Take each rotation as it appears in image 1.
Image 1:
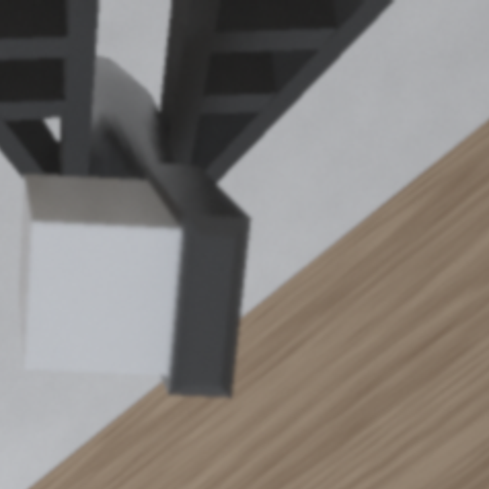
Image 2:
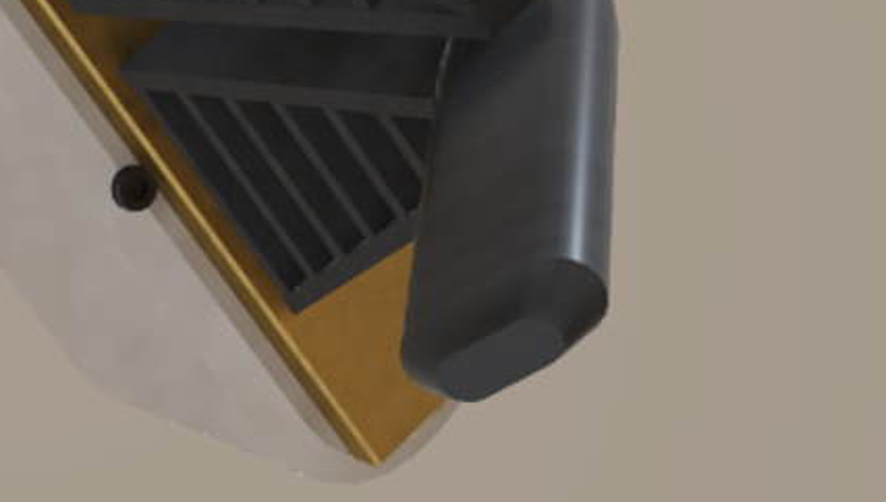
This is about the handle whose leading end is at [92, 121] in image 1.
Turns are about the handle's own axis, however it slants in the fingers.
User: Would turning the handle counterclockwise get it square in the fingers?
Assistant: Yes
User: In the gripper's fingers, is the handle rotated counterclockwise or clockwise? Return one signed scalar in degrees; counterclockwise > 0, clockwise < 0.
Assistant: -5
